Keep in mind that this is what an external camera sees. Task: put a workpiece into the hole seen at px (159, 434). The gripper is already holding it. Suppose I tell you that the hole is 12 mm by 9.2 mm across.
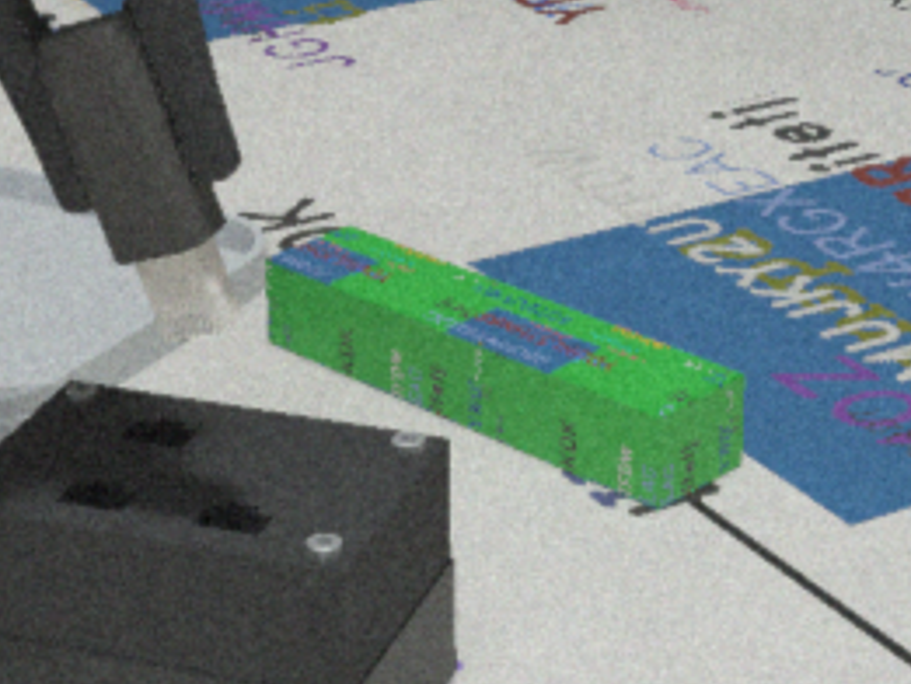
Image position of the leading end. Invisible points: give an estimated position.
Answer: (204, 329)
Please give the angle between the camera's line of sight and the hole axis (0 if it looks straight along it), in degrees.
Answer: 63.2°
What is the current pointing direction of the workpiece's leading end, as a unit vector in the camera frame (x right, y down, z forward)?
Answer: [0.33, 0.91, 0.25]
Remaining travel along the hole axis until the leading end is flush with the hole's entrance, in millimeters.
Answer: 35 mm
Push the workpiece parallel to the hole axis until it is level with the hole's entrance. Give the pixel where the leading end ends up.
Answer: (214, 519)
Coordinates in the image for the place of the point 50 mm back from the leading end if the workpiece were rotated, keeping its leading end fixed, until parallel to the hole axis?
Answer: (189, 33)
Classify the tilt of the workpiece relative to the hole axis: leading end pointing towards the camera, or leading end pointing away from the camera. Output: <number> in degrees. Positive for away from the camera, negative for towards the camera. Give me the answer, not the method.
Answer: -8.8
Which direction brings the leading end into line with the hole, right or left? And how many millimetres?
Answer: Left, 9 mm
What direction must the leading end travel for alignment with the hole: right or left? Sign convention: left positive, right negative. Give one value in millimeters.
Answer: 9
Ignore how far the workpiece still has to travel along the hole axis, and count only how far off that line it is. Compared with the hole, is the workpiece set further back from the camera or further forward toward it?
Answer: Further forward
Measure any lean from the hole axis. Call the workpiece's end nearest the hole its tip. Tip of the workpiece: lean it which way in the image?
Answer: Left
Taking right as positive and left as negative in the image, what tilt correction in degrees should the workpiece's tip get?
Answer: -17.4°
